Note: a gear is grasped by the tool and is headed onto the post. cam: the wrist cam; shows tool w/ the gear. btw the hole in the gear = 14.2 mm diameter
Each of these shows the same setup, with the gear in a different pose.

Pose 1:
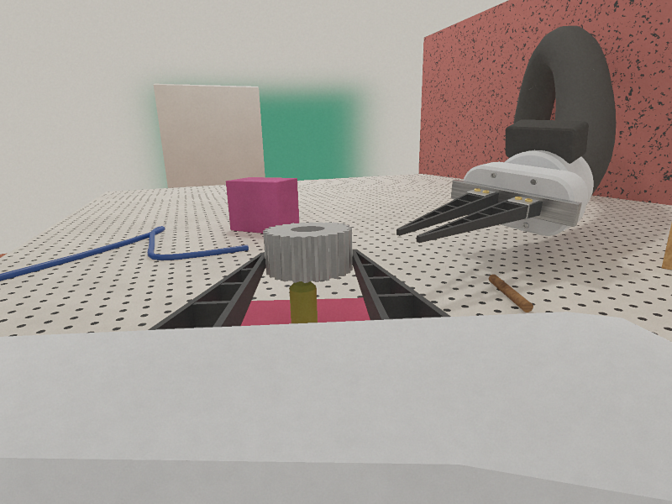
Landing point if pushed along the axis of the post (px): (310, 282)
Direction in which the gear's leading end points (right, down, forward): [0.03, 0.97, 0.23]

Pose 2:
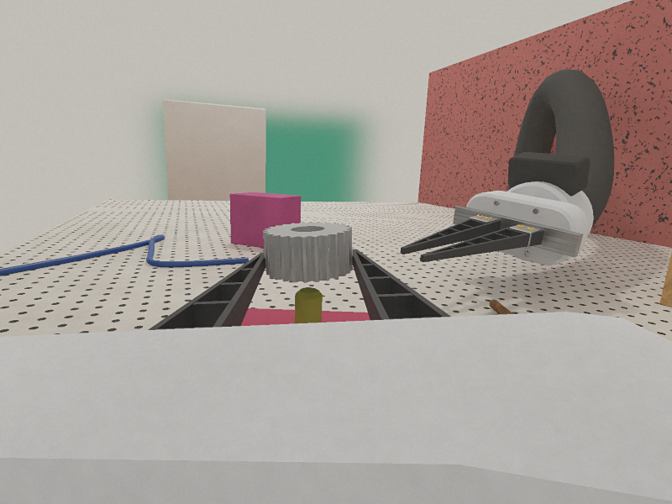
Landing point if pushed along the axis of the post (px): (309, 288)
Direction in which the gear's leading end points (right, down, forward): [0.03, 0.97, 0.23]

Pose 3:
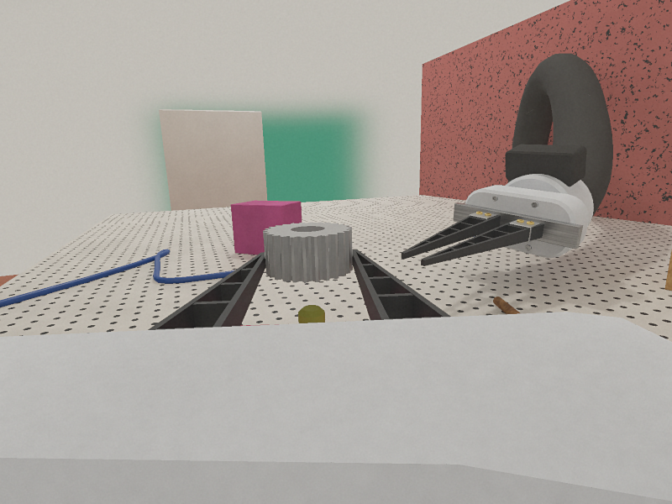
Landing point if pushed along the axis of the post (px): (311, 308)
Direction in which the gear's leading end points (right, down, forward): [0.03, 0.97, 0.23]

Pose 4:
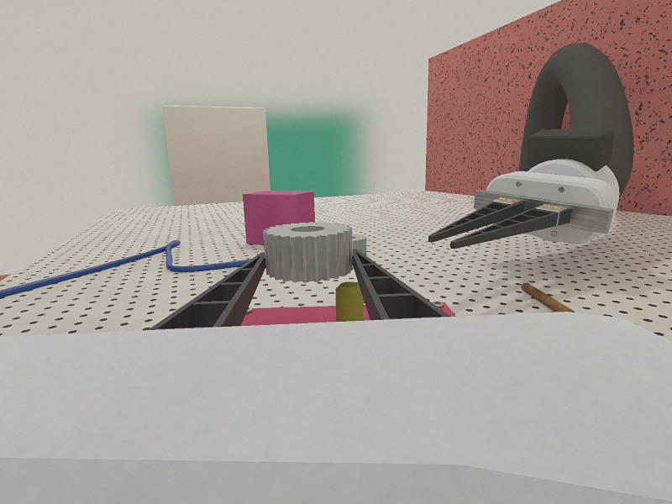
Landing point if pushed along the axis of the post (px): (310, 280)
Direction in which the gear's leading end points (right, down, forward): [0.03, 0.97, 0.23]

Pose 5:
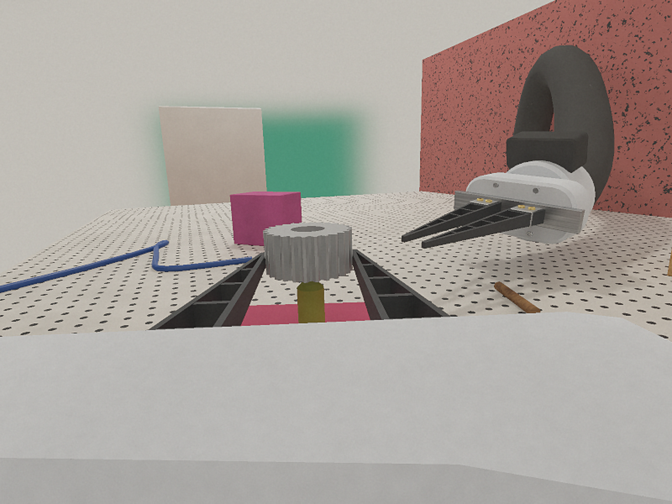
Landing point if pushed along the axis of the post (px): (310, 282)
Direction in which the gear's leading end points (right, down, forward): [0.03, 0.97, 0.23]

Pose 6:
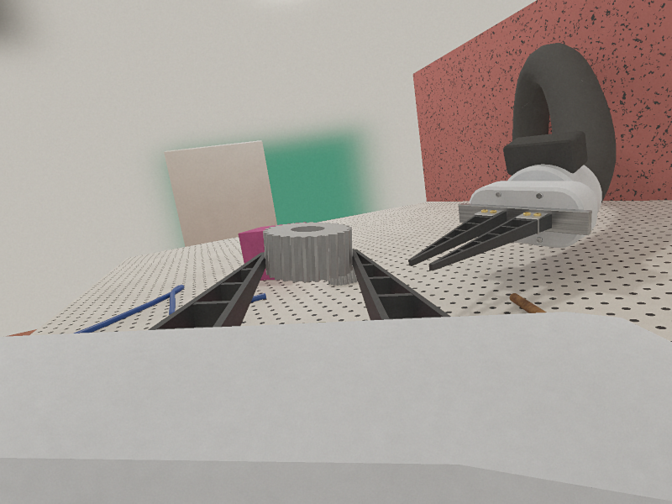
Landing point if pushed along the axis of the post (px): (318, 323)
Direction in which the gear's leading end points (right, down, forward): [0.03, 0.97, 0.23]
